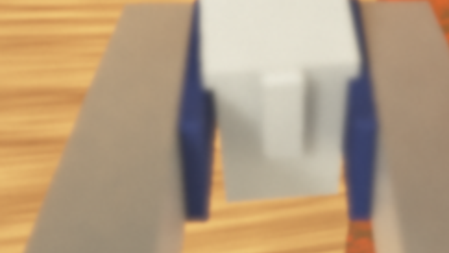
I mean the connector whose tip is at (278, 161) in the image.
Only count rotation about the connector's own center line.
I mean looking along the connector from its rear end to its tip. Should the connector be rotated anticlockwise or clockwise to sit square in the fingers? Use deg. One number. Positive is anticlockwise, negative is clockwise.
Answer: -5
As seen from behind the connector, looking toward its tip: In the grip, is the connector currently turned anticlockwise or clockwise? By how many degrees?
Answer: 5 deg anticlockwise
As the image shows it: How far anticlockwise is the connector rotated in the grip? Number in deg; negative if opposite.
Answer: 5
